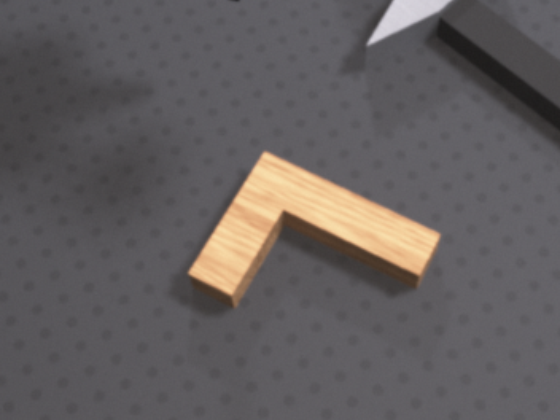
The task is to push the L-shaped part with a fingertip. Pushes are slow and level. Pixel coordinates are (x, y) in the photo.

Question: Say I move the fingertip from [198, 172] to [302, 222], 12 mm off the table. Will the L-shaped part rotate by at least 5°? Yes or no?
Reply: No
